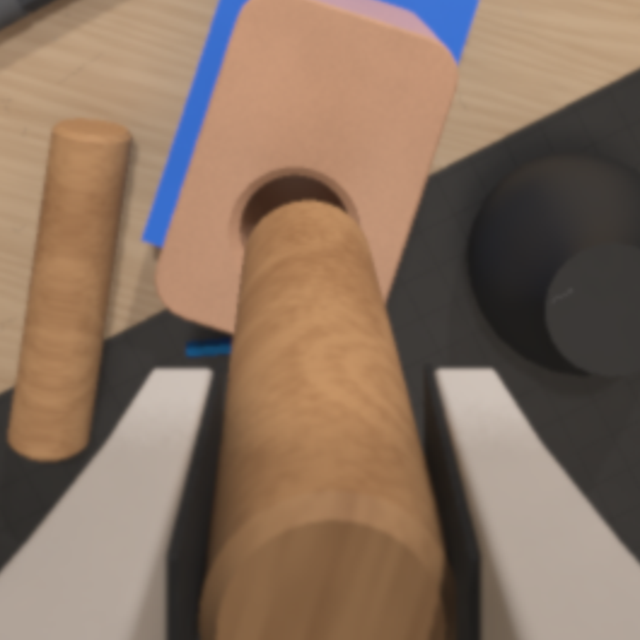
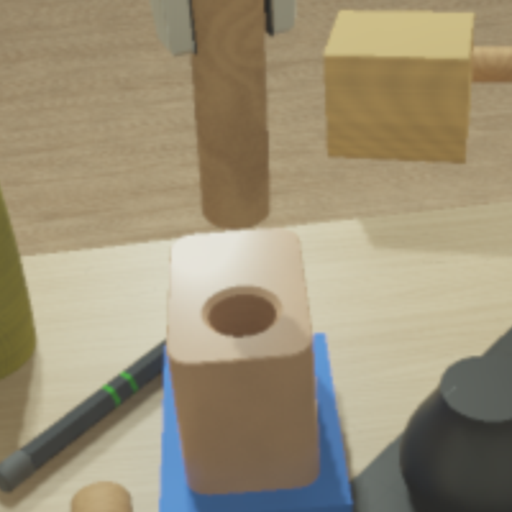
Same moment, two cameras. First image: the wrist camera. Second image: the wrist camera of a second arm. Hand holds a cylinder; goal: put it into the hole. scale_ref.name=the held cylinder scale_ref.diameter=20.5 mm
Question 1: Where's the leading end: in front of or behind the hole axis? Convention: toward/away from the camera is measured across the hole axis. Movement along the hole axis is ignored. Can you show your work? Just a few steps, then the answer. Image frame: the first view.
The first view: leading end at (307, 262), hole at (294, 232)
The second view: leading end at (236, 213), hole at (241, 310)
Let g be the gap along the axis, d the offset away from the first view's camera, and s the offset to the right in the first view
s ≈ 2.6 mm
In the first view it looks 4.3 mm out along the axis: 0.3 g + 0.95 d - 0.02 s = 4.3
In the second view it looks 28.8 mm out along the axis: 0.78 g - 0.61 d + 0.14 s = 28.8
Solving: g = 32.1 mm, d = -5.6 mm
Answer: in front
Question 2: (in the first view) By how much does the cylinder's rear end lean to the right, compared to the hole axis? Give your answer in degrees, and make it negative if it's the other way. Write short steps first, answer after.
Leading end at (307, 262)
50 mm back along its center line: (317, 416)
If it were straight, that would be at (299, 418)
The difference has a component of 17.3 px to the right
At about 9.07 px/mm, that's 17.3 / 9.07 = 1.9 mm
Its rear end leans asin(1.9 / 50) = 2° that way, so its leading end points to the left
Answer: 2
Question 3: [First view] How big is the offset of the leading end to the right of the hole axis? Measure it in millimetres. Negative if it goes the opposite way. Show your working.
Leading end at (307, 262), hole at (294, 232)
Gap along the axis ≈ 32.0 mm
Pushed straight in, it lands at (309, 204)
Its miss has a component of 13.3 px to the right
Scale that way ≈ 5.23 px/mm
Offset = 13.3 / 5.23 = 2.5 mm
Answer: 2.5
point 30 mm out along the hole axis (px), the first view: (289, 291)
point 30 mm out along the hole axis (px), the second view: (233, 231)
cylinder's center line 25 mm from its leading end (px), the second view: (232, 140)
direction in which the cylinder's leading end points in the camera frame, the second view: [0.04, 0.85, 0.52]
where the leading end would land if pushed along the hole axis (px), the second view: (244, 298)
